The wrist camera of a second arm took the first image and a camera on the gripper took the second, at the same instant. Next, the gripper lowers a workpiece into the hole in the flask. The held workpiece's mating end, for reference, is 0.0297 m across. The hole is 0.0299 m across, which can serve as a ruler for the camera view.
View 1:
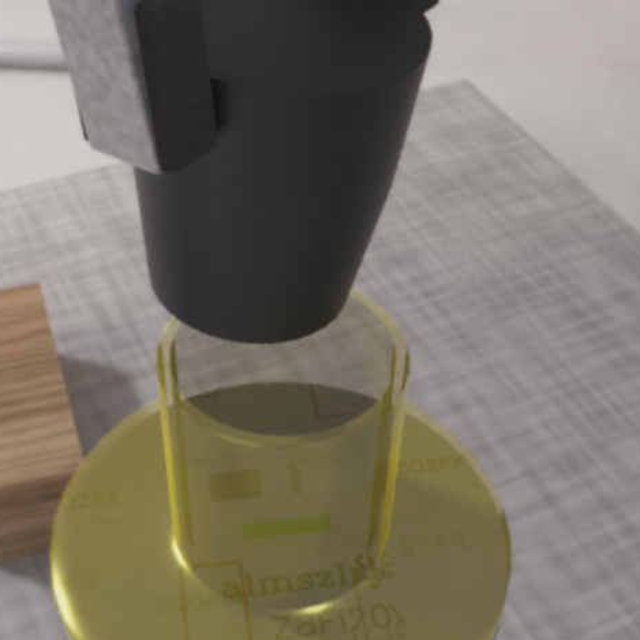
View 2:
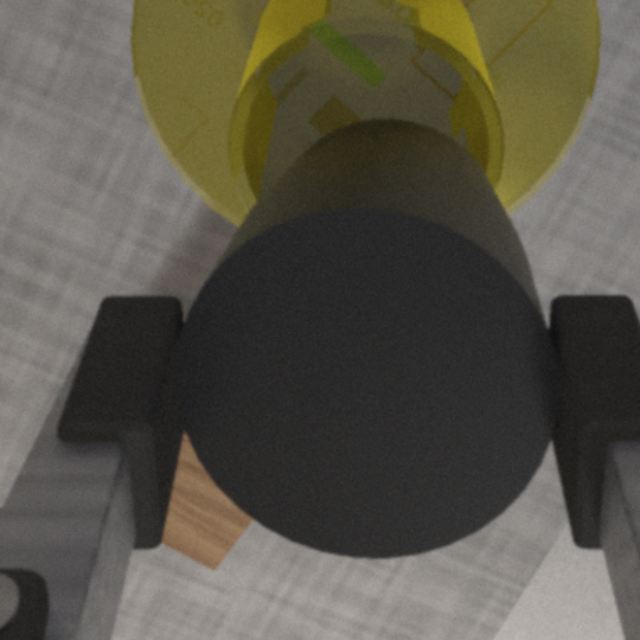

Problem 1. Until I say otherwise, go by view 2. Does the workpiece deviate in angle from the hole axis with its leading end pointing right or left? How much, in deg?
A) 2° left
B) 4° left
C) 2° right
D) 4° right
D
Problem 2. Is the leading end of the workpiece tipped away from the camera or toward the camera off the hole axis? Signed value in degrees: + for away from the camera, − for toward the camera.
5
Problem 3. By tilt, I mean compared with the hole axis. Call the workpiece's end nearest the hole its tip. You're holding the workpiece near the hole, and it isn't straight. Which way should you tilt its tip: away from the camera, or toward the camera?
toward
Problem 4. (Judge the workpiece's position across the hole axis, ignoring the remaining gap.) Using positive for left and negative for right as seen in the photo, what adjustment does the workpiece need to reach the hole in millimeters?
+2 mm
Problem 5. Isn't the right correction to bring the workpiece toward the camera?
Yes
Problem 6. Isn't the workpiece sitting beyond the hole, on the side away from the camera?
Yes
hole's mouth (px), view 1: [283, 352]
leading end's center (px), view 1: [249, 276]
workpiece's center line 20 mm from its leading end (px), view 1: [266, 136]
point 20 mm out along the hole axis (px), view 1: [284, 230]
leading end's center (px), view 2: [387, 225]
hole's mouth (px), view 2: [365, 151]
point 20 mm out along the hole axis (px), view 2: [366, 228]
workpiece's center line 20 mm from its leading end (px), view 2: [376, 308]
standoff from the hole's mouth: 13 mm
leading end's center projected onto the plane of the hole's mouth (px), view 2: [385, 178]
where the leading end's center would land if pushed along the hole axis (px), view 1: [251, 350]
